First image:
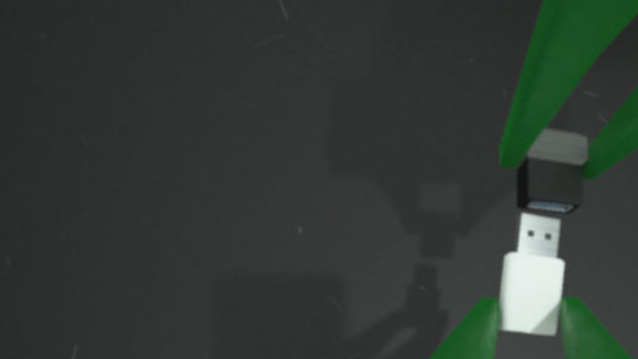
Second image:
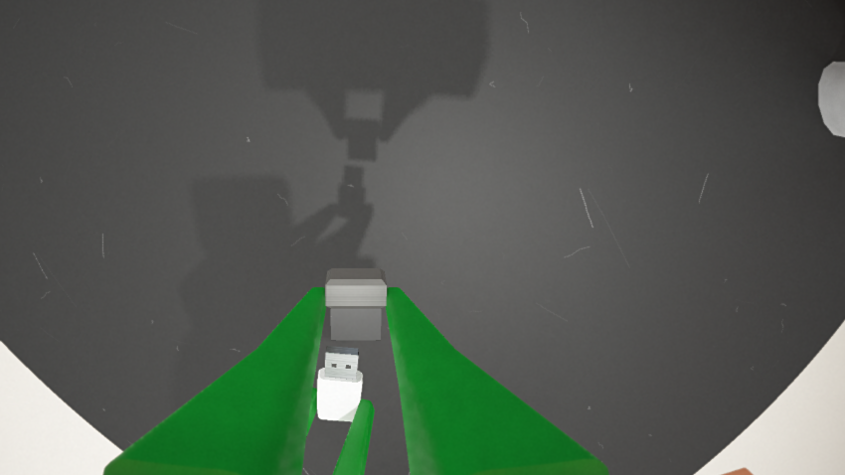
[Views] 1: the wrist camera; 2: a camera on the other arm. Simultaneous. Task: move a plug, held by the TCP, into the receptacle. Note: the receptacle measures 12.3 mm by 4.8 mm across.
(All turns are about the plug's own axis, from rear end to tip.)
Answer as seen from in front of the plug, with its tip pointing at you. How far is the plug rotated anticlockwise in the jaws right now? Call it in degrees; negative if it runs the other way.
18
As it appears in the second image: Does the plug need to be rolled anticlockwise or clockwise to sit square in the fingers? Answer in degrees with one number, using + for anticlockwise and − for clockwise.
-18
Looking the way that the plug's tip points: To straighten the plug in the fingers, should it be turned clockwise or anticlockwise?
anticlockwise
